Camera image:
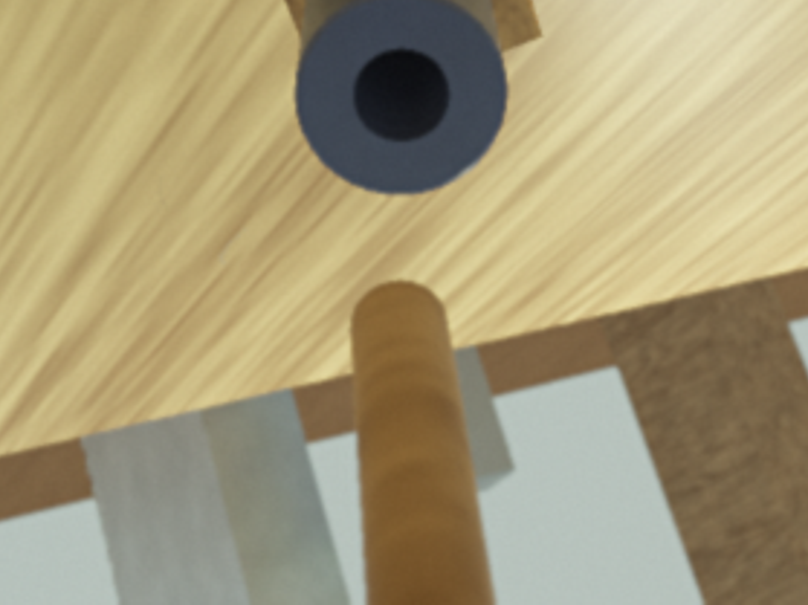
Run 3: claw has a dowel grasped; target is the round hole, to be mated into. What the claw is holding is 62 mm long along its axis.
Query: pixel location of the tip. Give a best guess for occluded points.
(399, 326)
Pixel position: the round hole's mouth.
(401, 95)
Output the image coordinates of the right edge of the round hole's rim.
(449, 93)
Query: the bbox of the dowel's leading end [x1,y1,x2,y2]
[349, 279, 448, 373]
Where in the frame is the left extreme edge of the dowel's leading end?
(349, 329)
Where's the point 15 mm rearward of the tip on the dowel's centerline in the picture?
(415, 471)
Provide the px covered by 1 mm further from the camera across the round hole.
14.1
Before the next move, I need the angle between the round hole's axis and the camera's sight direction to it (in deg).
18
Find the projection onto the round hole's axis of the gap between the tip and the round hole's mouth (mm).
29.7
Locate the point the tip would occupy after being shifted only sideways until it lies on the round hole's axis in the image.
(408, 270)
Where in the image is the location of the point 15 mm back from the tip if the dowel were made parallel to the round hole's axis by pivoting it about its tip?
(402, 467)
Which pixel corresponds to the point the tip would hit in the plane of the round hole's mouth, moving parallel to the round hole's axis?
(394, 140)
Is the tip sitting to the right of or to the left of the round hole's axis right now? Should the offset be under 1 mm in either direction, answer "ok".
ok
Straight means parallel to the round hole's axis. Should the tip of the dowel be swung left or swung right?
It should be swung right.
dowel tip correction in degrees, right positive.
2
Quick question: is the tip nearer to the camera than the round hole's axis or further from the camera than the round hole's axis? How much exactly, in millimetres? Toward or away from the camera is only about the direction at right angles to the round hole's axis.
3.2 mm further
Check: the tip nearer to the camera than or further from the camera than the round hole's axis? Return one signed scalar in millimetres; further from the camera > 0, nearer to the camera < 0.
3.2
